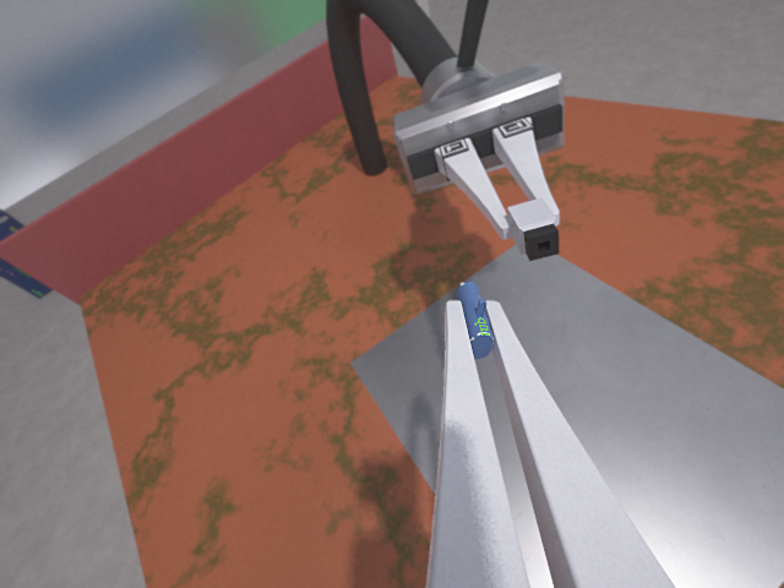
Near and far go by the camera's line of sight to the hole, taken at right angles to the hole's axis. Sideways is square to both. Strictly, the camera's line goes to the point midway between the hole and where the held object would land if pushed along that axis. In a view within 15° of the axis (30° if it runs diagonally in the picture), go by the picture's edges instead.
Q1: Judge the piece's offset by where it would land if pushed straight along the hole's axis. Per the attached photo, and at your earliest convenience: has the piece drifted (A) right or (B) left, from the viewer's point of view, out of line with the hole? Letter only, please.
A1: B

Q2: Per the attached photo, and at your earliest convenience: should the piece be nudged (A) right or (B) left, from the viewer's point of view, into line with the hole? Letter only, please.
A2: A
